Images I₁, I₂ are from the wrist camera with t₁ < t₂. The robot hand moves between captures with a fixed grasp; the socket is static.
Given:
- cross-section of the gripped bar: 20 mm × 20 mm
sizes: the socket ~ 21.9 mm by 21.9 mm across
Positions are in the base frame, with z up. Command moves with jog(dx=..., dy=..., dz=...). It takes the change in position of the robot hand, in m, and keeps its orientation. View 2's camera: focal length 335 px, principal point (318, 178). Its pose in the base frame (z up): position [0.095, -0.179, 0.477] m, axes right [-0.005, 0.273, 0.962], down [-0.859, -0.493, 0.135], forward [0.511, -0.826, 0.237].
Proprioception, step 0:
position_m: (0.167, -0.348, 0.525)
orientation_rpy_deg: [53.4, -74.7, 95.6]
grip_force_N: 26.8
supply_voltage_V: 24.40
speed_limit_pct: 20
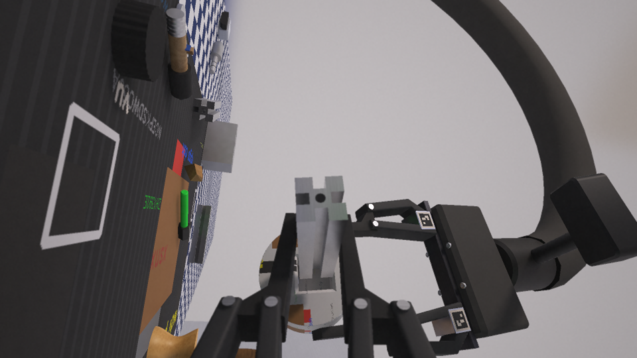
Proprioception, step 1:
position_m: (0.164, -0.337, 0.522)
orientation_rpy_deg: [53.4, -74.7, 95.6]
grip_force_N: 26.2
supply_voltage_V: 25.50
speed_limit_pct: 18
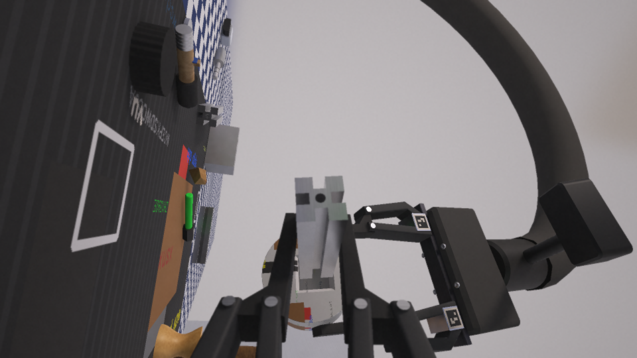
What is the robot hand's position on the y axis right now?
-0.337 m
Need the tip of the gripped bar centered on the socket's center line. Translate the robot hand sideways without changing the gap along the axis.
jog(dx=0.000, dy=0.000, dz=0.000)
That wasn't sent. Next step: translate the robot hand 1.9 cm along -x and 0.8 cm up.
jog(dx=-0.019, dy=0.000, dz=0.008)
